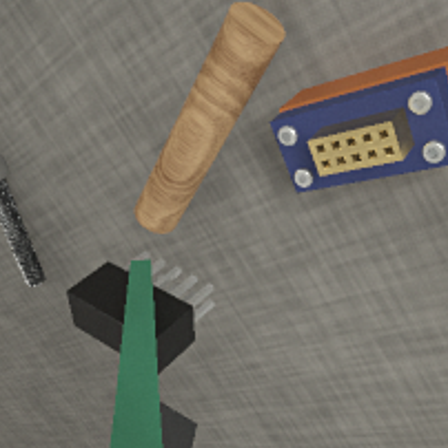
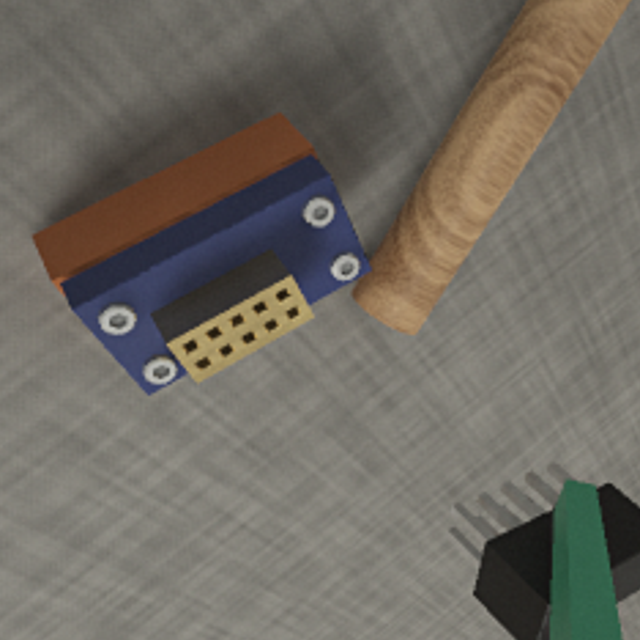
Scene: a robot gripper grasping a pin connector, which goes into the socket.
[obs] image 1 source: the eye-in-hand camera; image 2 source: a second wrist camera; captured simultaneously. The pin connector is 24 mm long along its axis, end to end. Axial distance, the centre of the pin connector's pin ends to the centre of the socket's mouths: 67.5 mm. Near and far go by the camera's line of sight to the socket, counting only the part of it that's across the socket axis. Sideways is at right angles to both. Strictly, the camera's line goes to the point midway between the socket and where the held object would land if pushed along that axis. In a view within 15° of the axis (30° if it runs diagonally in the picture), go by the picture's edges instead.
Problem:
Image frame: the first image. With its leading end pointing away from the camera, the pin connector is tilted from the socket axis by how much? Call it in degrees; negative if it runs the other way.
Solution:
-6
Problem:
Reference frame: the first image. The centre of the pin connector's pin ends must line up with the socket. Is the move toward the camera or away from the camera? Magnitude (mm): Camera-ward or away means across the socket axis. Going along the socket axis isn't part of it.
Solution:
Toward, 17 mm
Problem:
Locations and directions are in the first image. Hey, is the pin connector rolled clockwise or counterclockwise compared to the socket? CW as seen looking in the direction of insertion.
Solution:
Clockwise
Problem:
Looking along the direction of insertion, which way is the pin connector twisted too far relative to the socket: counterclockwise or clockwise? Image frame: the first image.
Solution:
clockwise
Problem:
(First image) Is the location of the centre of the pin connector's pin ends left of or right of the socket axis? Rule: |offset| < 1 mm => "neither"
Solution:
Left
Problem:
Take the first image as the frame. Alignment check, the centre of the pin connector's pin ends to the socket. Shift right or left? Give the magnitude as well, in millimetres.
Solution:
Right, 10 mm
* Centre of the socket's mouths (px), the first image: (353, 150)
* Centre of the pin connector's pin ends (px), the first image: (178, 277)
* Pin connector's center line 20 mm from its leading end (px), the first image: (122, 323)
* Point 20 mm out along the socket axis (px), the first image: (326, 180)
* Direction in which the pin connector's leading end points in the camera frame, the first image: [0.61, -0.54, 0.57]
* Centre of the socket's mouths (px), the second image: (243, 330)
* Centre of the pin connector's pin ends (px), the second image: (502, 497)
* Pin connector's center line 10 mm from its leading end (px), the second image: (543, 535)
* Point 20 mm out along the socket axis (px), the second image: (281, 388)
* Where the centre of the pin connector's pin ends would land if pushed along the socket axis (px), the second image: (331, 283)
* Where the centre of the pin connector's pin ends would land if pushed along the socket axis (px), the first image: (295, 161)
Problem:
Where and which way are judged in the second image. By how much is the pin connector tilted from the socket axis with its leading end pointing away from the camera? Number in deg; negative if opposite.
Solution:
-2
